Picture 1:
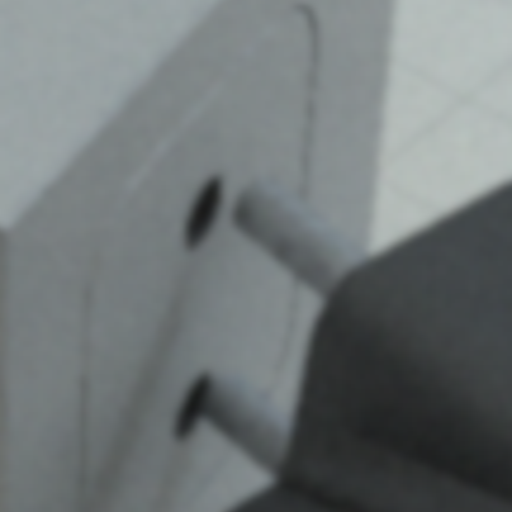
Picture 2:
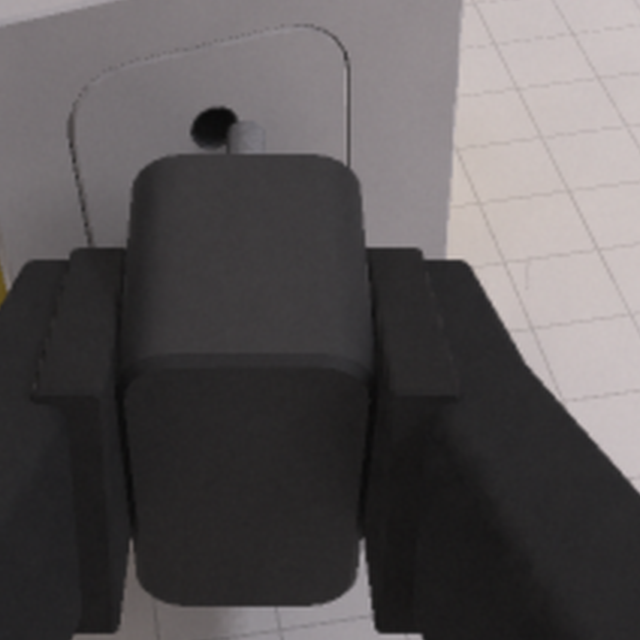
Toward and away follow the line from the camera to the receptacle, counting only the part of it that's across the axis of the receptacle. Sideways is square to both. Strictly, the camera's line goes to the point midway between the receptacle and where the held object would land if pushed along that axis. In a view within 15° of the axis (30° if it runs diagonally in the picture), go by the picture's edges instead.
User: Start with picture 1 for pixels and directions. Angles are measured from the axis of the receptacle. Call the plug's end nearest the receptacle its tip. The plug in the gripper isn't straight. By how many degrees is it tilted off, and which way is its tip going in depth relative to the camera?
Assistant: 11°, tip away from the camera

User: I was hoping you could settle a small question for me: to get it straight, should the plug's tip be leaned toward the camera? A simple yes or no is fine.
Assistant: Yes

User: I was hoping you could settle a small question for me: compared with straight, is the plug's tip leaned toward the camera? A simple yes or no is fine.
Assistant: No

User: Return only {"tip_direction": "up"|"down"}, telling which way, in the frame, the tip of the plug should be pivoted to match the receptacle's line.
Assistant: {"tip_direction": "down"}

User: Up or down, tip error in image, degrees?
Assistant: Up 15°

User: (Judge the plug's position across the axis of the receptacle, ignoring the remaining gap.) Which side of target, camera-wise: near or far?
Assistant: Far.

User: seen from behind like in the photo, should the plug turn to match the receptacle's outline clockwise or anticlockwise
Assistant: anticlockwise

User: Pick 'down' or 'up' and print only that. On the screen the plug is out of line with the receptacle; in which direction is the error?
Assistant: up

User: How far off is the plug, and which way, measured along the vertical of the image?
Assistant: 1.9 mm toward the top
